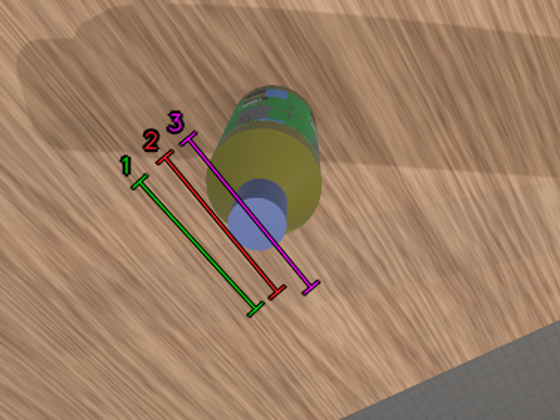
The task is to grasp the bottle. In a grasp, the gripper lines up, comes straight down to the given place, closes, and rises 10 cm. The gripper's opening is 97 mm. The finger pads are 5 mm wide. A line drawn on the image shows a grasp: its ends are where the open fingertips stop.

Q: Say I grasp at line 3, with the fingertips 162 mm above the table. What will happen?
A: It's held firmly, and lifts cleanly.
